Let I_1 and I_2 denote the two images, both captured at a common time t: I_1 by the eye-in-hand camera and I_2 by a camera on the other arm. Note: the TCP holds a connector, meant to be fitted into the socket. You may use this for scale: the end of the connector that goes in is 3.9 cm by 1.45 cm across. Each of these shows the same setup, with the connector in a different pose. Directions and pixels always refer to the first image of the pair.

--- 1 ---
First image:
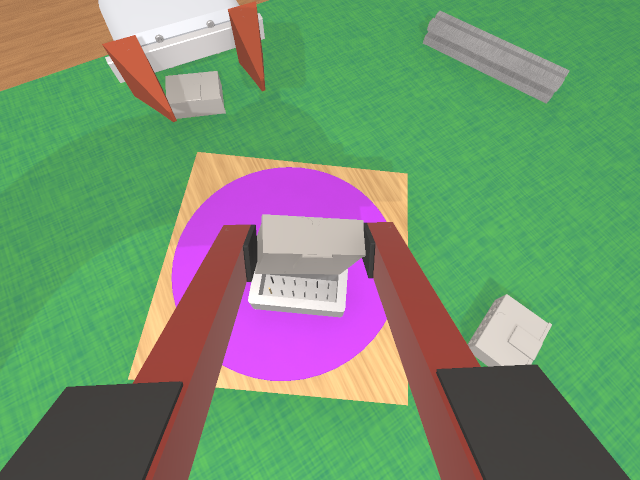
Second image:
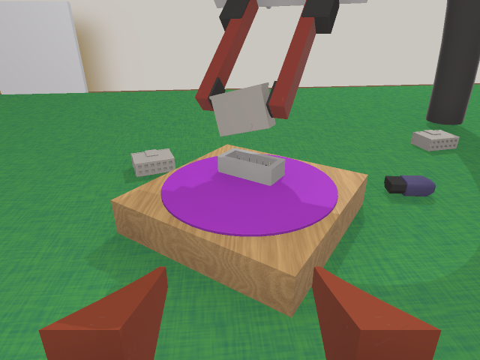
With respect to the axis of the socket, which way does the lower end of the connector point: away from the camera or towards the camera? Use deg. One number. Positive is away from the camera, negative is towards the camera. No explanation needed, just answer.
5
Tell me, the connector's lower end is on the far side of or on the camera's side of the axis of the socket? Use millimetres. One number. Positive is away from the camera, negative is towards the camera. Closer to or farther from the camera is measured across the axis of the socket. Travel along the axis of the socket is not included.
5.1
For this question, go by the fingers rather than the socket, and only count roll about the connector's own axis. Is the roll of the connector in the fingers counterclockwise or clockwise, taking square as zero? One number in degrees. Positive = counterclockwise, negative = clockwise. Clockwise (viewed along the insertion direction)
3
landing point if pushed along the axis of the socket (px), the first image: (300, 274)

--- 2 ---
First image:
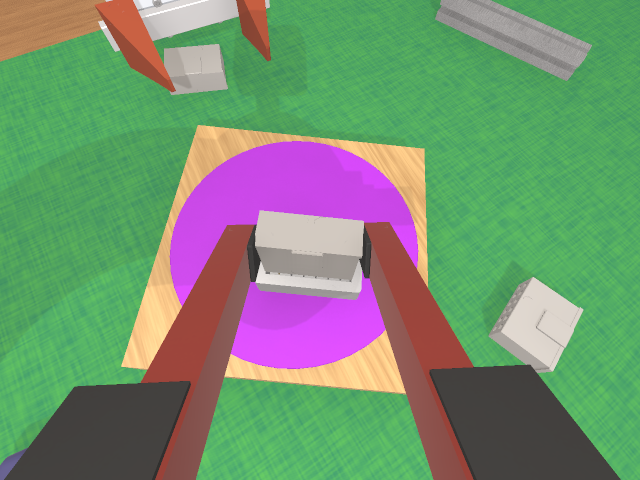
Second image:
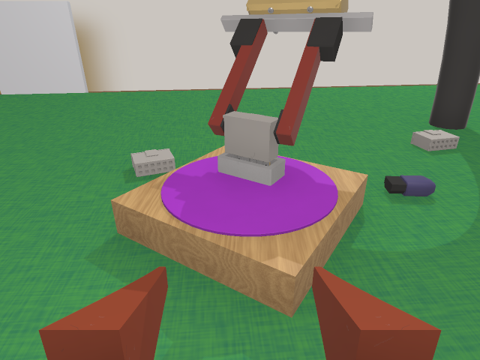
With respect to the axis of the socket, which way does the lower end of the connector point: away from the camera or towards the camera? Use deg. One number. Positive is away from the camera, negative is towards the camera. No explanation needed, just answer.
0
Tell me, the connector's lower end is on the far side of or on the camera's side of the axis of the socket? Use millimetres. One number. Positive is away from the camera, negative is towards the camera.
0.0
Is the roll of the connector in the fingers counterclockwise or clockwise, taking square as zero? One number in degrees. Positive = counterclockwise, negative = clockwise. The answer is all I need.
-8
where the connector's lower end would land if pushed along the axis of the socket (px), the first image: (310, 262)

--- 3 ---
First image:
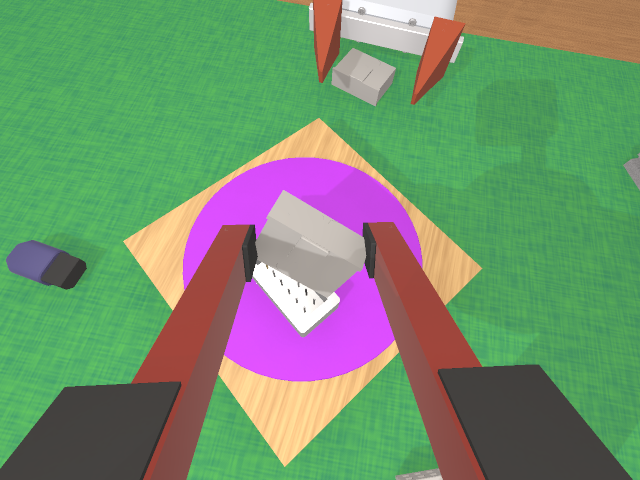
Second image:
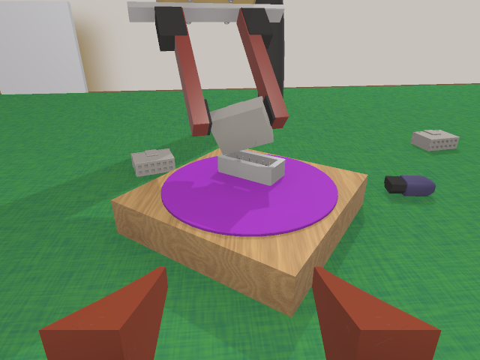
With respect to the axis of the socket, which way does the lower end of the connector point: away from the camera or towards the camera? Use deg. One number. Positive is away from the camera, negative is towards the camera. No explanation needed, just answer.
-5
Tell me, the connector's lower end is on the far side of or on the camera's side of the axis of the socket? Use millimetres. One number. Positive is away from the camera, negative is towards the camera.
1.8
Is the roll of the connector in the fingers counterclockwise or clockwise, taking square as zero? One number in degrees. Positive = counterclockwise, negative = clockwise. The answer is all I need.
-22
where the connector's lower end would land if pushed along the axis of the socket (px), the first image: (295, 273)

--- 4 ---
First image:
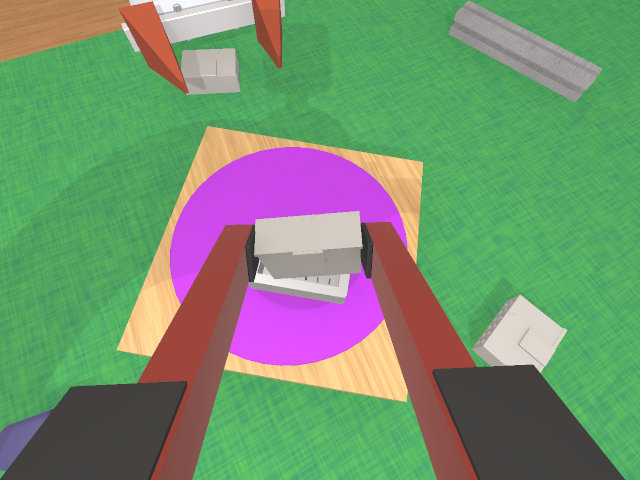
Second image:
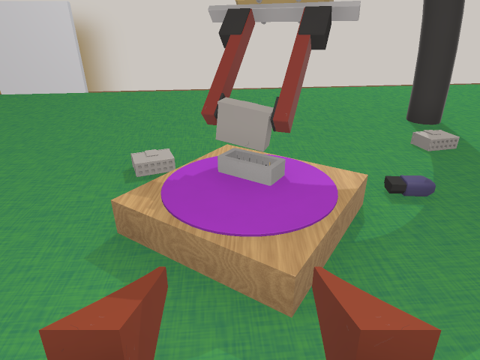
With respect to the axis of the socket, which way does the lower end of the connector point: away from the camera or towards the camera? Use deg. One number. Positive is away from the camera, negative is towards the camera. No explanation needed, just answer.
-1
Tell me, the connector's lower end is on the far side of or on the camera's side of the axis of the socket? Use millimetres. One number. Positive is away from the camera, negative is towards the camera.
-2.0
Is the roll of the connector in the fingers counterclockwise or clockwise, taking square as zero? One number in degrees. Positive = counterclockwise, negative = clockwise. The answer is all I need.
0
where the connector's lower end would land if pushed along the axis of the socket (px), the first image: (316, 269)

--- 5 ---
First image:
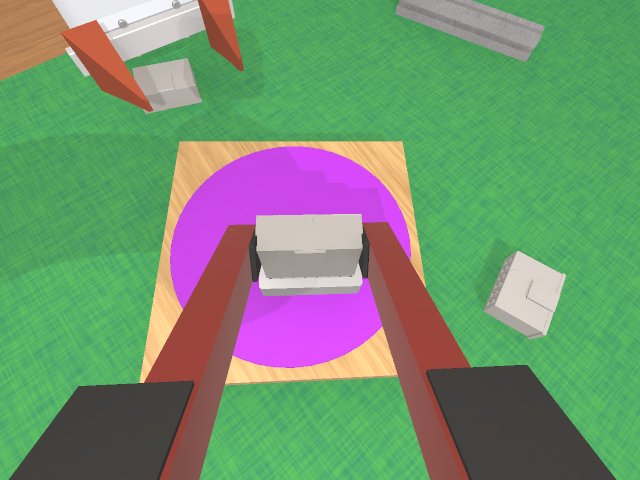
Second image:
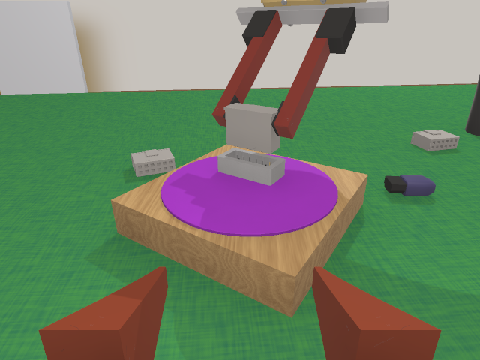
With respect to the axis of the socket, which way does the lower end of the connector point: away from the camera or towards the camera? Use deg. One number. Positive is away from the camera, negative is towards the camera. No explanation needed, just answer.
-2
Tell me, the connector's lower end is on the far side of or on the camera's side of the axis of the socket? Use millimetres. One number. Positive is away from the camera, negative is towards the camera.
-2.5
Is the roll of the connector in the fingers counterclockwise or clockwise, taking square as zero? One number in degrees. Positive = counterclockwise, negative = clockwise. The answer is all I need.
0
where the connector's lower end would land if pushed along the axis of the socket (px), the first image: (310, 268)
